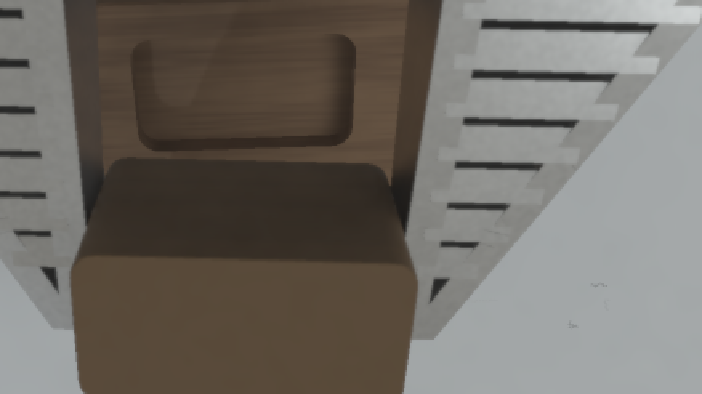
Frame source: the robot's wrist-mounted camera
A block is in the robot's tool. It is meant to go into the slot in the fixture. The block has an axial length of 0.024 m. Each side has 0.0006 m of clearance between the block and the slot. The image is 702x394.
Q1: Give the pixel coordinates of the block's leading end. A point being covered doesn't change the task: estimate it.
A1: (245, 226)
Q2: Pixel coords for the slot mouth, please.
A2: (243, 95)
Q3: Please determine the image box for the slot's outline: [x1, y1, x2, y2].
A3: [128, 32, 357, 152]
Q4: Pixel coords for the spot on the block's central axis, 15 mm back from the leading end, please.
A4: (243, 291)
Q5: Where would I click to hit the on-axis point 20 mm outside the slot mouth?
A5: (245, 156)
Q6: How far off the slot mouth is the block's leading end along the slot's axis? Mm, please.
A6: 37.7 mm
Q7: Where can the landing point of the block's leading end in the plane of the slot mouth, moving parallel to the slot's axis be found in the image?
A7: (243, 94)
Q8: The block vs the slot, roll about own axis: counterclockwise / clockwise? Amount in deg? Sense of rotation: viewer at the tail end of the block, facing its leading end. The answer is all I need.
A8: 3° clockwise
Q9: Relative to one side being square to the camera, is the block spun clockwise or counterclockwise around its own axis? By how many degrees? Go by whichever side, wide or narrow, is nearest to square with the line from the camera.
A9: 0°
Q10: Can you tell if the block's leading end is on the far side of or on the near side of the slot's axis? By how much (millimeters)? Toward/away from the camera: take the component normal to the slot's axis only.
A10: 0.1 mm to the near side
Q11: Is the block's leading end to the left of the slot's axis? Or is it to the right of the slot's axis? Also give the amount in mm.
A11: 0.1 mm left
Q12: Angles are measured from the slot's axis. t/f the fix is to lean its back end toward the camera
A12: false
